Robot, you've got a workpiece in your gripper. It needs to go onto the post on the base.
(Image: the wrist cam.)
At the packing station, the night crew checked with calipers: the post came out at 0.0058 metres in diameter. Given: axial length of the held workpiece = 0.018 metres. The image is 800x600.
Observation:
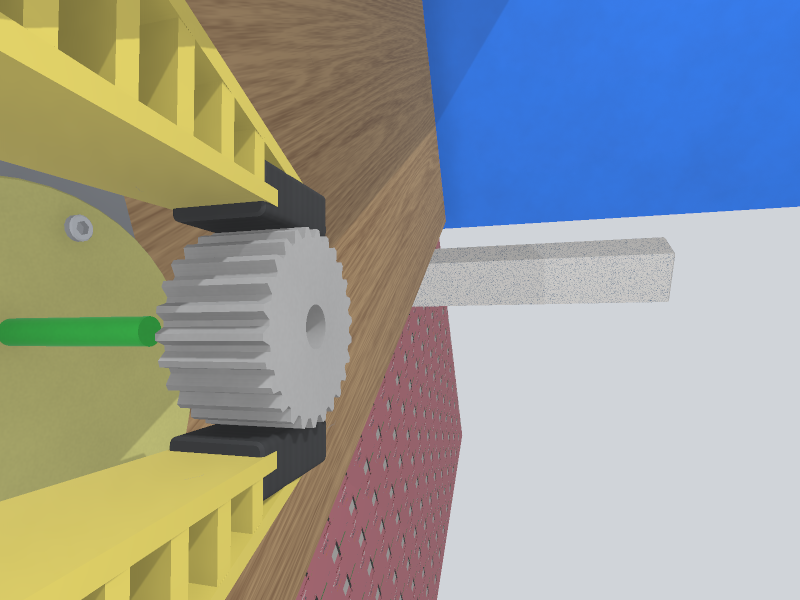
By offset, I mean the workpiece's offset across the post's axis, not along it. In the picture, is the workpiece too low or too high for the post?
It's too high in the picture.
